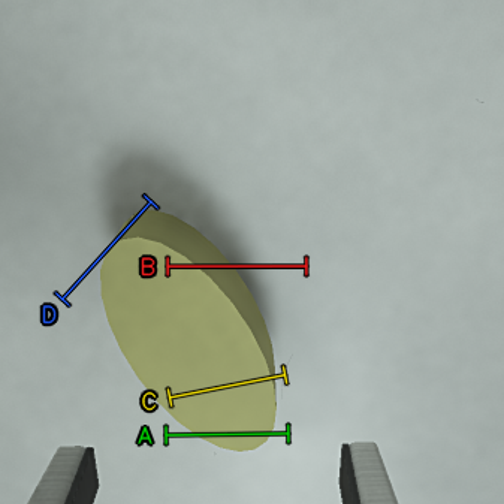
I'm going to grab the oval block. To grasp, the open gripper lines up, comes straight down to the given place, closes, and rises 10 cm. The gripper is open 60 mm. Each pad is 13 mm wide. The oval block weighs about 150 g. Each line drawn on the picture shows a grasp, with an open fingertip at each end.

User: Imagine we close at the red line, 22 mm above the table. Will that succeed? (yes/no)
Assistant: no
